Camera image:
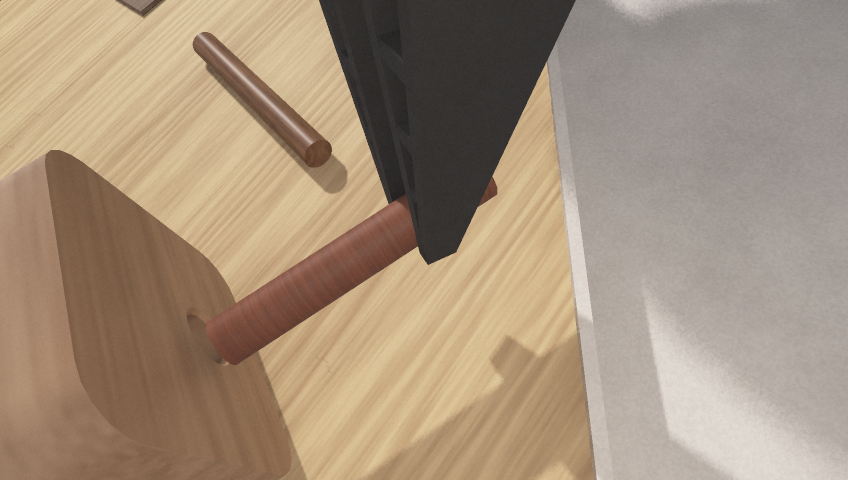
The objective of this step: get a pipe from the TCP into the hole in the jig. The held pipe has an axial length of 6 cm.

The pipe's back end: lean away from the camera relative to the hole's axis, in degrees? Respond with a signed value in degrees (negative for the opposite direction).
0.6
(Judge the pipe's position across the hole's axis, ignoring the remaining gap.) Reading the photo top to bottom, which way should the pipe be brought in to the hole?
Toward the top
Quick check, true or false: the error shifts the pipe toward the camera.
True
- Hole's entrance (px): (209, 335)
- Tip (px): (222, 342)
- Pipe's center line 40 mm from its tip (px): (398, 228)
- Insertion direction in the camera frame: [-0.84, 0.53, -0.05]
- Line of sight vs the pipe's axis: 70.9°
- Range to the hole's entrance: 11.7 cm
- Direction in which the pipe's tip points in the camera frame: [-0.84, 0.55, -0.06]
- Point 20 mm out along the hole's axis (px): (294, 282)
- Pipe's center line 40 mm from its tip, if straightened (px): (400, 231)
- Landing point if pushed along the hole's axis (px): (206, 352)
